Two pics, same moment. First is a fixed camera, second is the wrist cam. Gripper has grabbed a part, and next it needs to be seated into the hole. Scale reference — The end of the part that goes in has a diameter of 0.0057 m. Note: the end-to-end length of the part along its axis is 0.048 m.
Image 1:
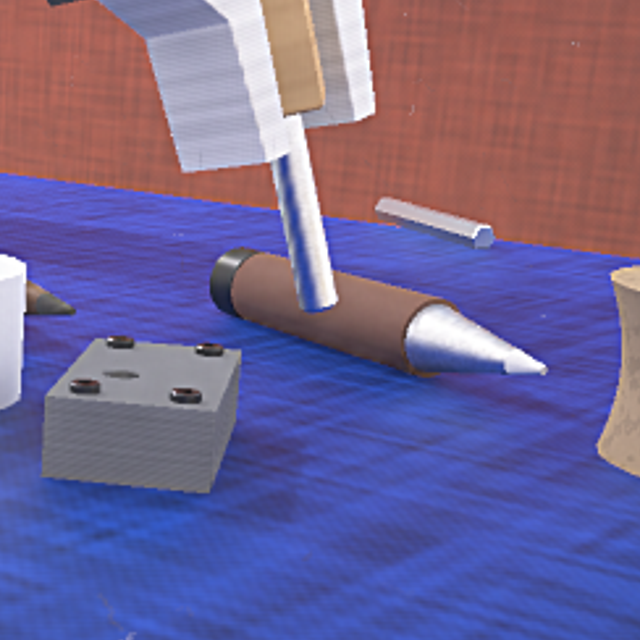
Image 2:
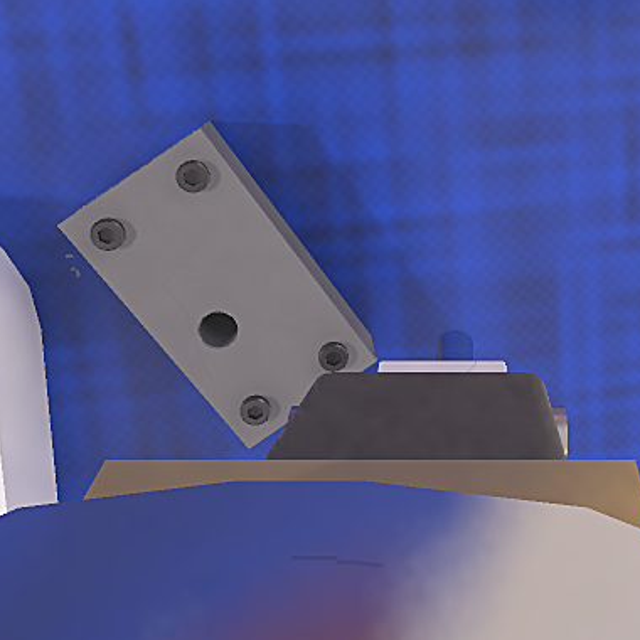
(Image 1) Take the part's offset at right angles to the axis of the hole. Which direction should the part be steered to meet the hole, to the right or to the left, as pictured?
It should be steered to the left.
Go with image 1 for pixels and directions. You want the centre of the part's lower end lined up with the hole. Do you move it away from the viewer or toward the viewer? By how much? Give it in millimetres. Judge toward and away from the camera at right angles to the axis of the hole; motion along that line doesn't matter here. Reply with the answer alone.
away, 22 mm
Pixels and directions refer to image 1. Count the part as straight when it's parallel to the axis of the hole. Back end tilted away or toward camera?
toward
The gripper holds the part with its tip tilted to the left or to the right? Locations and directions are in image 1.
The tip is tilted to the right.
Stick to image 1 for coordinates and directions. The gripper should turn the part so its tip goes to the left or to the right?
So the tip goes to the left.
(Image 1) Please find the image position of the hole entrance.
(121, 374)
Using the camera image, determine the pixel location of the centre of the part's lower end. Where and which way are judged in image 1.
(319, 308)
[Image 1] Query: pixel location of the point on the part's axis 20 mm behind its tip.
(294, 181)
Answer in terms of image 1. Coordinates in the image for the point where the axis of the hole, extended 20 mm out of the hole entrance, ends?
(128, 257)
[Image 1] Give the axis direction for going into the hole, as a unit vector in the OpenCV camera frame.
[-0.04, 0.95, 0.30]
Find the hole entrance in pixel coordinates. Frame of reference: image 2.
(218, 330)
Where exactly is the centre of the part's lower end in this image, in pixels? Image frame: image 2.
(455, 342)
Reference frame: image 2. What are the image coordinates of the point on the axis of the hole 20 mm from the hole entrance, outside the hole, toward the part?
(205, 374)
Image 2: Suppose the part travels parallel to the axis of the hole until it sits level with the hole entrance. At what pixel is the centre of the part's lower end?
(438, 309)
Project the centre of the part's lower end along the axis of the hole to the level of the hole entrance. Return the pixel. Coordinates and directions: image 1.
(308, 417)
